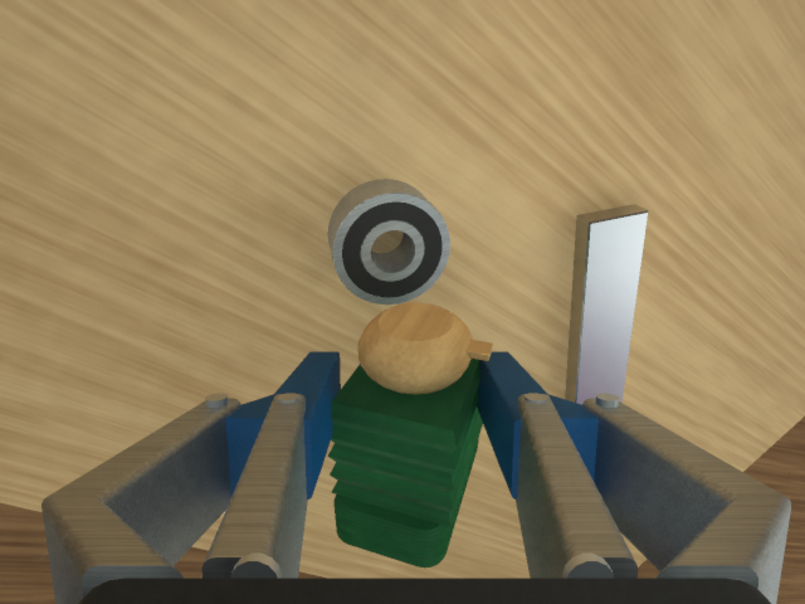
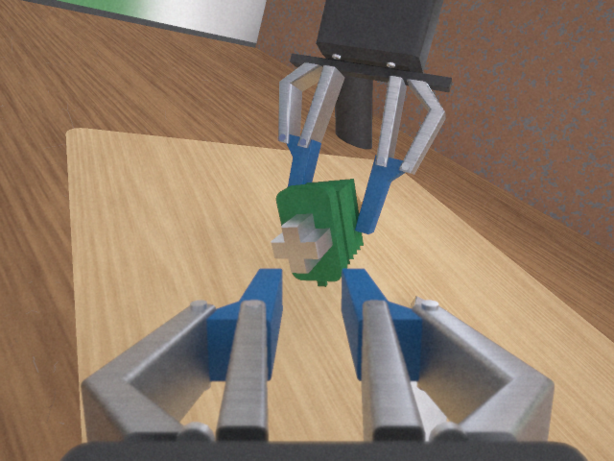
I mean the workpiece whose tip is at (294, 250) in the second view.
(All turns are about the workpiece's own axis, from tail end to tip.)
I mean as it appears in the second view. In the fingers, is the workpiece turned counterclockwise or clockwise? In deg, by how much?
19.3 degrees counterclockwise
